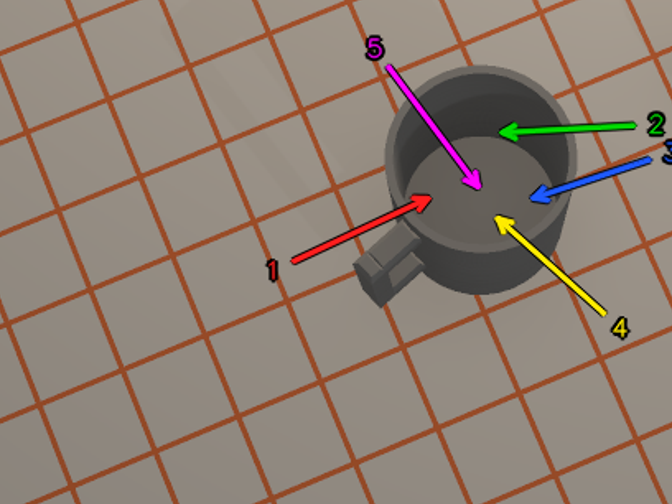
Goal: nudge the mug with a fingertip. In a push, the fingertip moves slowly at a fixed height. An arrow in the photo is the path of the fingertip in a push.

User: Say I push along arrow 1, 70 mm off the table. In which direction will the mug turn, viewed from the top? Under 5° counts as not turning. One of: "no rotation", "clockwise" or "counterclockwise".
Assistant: no rotation
